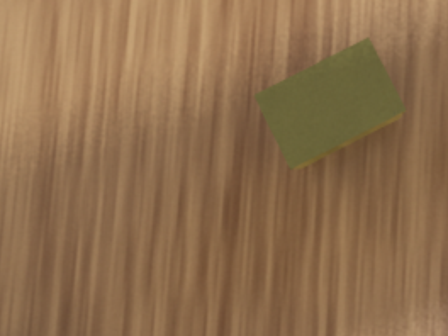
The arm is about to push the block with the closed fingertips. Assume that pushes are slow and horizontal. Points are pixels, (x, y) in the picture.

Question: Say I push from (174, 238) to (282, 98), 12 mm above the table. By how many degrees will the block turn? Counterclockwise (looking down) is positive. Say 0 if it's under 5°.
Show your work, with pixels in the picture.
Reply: In the picture, it goes mostly up.
The center of mass is at (332, 107).
The push's line passes left of the center of mass.
Pushing up, left of the center of mass, turns it clockwise.
Answer: -25
